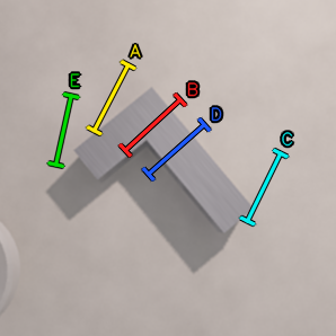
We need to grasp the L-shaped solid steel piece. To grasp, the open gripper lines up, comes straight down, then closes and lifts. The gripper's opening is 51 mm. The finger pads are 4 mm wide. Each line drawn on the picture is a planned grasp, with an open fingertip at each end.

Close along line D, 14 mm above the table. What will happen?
It's held firmly, and lifts cleanly.
